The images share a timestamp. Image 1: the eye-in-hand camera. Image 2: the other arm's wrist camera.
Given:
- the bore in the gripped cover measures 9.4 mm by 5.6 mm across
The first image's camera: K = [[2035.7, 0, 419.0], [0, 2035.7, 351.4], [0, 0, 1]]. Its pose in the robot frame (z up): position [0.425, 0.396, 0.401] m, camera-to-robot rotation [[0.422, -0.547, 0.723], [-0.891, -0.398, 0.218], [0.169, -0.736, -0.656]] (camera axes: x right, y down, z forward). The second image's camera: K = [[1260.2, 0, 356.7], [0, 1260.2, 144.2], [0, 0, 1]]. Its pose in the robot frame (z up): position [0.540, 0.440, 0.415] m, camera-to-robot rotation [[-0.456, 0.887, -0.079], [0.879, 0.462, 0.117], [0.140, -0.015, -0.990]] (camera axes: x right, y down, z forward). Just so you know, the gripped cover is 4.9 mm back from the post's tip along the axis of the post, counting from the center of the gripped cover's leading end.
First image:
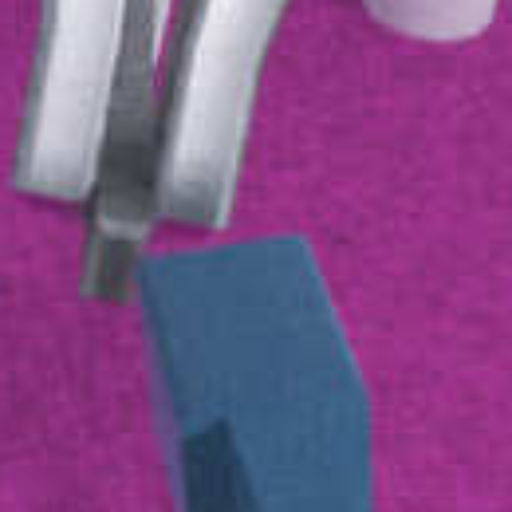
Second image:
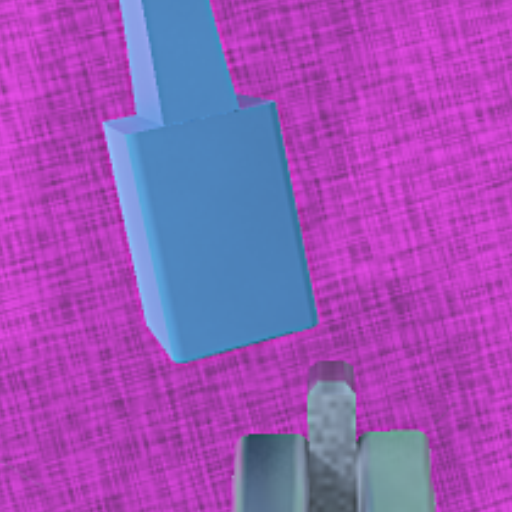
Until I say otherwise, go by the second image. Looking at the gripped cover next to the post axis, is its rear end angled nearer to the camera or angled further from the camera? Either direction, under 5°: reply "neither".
neither
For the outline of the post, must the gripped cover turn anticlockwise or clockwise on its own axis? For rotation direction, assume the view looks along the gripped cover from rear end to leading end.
Clockwise
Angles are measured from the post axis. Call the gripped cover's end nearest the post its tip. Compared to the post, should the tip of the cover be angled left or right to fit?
Left.
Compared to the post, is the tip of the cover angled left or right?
Right.
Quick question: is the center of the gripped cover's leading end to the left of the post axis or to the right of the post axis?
Left
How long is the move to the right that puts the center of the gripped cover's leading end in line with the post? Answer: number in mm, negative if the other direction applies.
+11
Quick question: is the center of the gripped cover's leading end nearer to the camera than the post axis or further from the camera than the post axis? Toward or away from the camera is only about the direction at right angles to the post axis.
Further
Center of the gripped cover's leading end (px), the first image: [227, 331]
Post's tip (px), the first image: [113, 269]
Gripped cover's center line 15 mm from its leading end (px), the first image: [260, 430]
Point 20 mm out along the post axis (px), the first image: [108, 390]
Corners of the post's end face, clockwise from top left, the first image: [105, 235], [136, 241], [122, 302], [91, 296]
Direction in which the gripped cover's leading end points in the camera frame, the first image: [-0.26, -0.57, 0.78]
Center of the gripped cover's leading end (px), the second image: [229, 325]
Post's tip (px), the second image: [331, 370]
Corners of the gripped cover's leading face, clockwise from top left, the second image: [145, 324], [274, 290], [322, 326], [175, 366]
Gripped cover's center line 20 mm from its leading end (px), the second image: [192, 145]
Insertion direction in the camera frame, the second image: [0.02, 0.99, 0.15]
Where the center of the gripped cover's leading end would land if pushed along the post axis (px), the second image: [230, 368]
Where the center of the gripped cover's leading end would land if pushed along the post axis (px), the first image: [226, 303]
